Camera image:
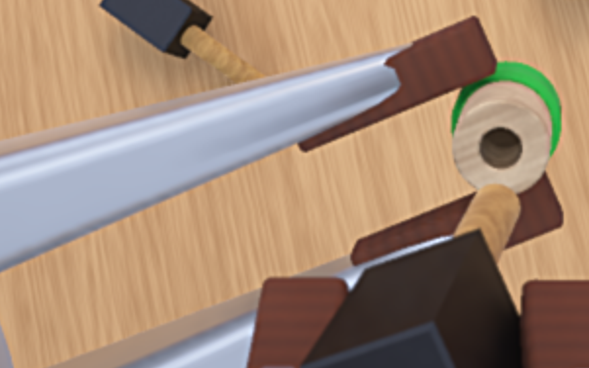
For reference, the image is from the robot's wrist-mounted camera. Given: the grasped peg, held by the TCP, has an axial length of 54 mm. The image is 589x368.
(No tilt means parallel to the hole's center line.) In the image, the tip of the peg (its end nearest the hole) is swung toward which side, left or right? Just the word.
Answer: right
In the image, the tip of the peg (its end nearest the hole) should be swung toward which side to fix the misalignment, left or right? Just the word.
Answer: left
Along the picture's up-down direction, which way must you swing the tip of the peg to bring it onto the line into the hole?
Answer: Downward
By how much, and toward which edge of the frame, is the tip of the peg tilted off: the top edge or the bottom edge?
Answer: 3.7° toward the top edge
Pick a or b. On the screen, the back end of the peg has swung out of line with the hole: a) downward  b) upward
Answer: a
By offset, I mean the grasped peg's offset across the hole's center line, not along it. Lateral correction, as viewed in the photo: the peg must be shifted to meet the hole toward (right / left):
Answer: Left
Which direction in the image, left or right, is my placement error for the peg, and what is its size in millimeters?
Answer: Right, 1.2 mm
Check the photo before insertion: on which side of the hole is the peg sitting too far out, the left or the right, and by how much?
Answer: The right, 1.2 mm
